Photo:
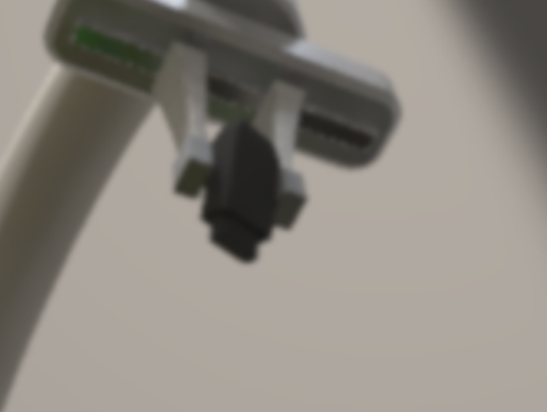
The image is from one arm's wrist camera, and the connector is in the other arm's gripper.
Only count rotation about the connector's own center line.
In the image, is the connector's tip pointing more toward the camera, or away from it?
toward
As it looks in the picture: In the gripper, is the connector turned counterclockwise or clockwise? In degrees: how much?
clockwise, 26°
